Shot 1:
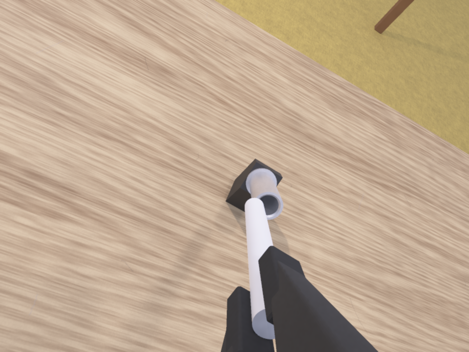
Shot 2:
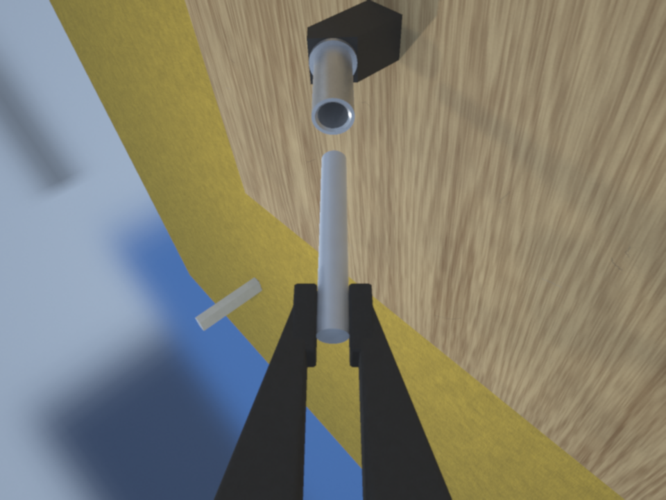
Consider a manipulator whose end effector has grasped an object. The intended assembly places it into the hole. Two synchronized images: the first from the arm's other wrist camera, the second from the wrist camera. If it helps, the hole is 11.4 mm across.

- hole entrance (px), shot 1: (268, 206)
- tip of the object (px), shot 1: (254, 206)
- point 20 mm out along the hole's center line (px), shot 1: (273, 223)
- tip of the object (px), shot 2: (334, 160)
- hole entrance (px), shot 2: (333, 117)
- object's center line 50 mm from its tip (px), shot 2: (333, 273)
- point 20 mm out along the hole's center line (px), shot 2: (333, 152)
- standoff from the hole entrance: 12.4 mm
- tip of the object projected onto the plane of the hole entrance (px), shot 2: (334, 138)
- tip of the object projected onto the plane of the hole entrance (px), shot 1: (252, 197)

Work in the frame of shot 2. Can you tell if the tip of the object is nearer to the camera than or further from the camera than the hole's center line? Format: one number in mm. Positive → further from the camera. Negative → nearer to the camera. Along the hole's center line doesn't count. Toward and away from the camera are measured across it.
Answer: +9.6

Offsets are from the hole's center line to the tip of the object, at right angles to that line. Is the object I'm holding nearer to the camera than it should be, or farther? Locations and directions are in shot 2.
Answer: It's farther than it should be.

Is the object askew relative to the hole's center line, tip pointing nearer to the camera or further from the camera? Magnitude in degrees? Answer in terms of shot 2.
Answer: nearer, 1 degree

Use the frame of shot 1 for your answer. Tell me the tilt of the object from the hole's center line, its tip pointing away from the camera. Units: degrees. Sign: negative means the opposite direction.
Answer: +1
